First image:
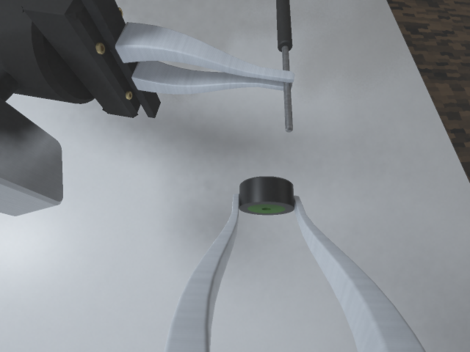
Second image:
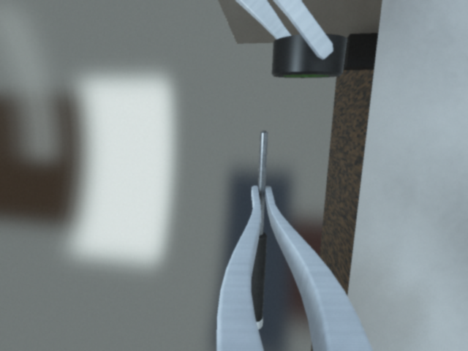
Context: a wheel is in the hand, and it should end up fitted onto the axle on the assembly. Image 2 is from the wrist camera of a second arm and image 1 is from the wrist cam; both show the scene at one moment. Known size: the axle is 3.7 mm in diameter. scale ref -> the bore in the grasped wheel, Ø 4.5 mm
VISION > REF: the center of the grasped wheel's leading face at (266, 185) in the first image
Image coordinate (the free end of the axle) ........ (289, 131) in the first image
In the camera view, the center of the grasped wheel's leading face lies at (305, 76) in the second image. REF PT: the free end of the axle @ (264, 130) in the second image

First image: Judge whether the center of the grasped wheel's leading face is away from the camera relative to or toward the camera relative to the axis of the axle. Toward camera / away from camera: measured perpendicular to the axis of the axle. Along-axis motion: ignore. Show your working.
The first image: leading end at (266, 185), axle at (289, 131)
The second image: leading end at (305, 76), axle at (264, 130)
Let g be the gap along the axis, d the offset away from the first image's camera, and s the offset to the right in the first image
s ≈ -12.1 mm
In the first image it looks 26.0 mm out along the axis: 0.86 g + 0.52 d + 0.03 s = 26.0
In the second image it looks 15.5 mm across the axis (right is positive): 0.96 d - 0.27 s = 15.5
Solving: g = 22.9 mm, d = 12.7 mm
Final answer: Away
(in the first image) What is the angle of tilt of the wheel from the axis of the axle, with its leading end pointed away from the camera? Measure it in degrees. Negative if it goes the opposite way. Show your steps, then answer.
If it were straight, the wheel would be seen about 71° from end-on
It's seen about 71° from end-on
Its back end leans 71 - 71 = 0°
Final answer: 0
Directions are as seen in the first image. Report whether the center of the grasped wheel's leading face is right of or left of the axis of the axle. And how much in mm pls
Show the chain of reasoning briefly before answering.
Leading end at (266, 185), axle at (289, 131)
Gap along the axis ≈ 23.2 mm
Pushed straight on, it lands at (265, 145)
Its miss has a component of 23.9 px left
Scale that way ≈ 1.97 px/mm
Offset = 23.9 / 1.97 = 12.1 mm
Final answer: 12.1 mm left
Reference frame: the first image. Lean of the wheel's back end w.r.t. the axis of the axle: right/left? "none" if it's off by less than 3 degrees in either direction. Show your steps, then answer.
Leading end at (266, 185)
10 mm back along its center line: (266, 204)
If it were straight, that would be at (266, 204)
The difference has a component of 0.1 px left
At about 2.03 px/mm, that's 0.1 / 2.03 = 0.0 mm
Its back end leans asin(0.0 / 10) = 0° that way
Final answer: none
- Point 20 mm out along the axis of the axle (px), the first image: (291, 169)
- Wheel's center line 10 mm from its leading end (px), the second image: (308, 48)
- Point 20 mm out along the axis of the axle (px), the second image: (266, 85)
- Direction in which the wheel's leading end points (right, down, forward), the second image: [-0.01, 0.95, 0.31]
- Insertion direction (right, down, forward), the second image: [-0.01, 0.95, 0.31]
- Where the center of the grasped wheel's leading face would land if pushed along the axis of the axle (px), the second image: (300, 134)
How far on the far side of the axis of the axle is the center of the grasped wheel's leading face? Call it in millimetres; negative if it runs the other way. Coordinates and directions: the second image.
-7.2
